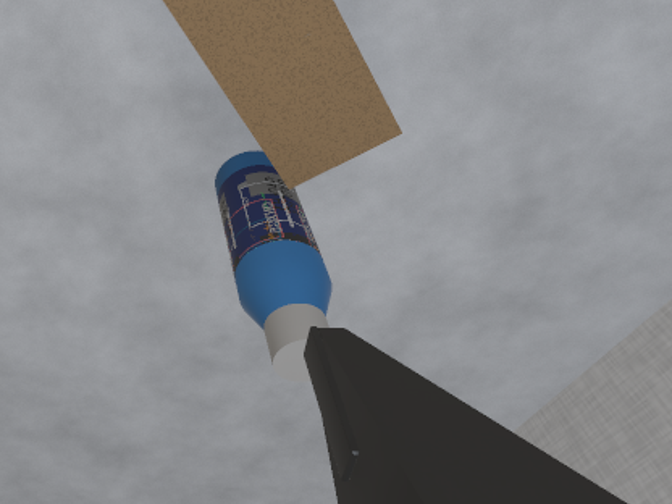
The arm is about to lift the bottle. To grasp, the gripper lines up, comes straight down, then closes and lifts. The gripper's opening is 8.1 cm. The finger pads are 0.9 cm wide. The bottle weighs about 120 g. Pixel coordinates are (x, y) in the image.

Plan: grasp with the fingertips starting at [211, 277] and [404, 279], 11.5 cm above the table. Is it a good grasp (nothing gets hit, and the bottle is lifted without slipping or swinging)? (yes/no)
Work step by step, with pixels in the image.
Way in: clear.
Between the pads: nothing. They close 1.4 cm to the side of it.
Answer: no
